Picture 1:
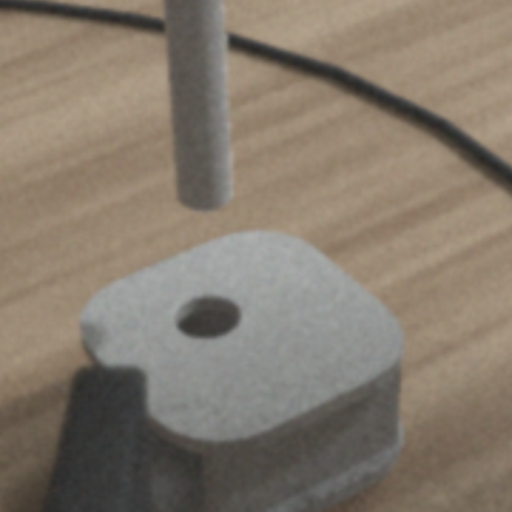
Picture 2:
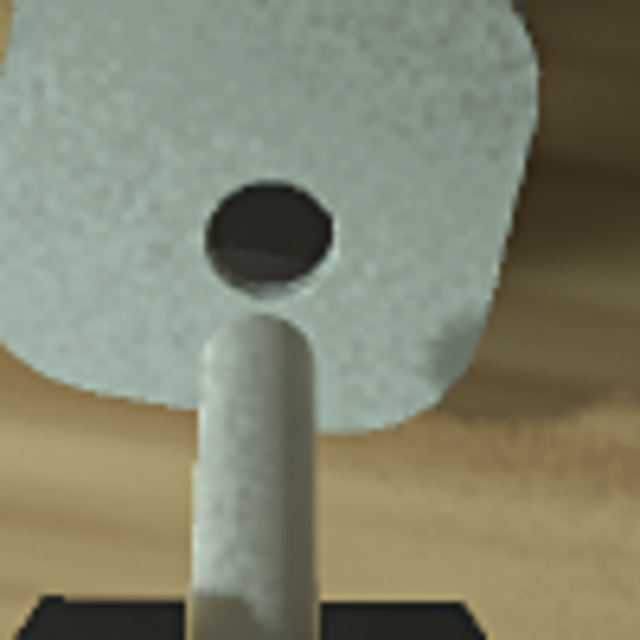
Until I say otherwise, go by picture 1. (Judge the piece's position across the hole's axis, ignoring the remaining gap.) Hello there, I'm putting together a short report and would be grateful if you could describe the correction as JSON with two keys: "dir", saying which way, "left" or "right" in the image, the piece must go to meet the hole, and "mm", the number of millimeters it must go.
{"dir": "left", "mm": 0.6}
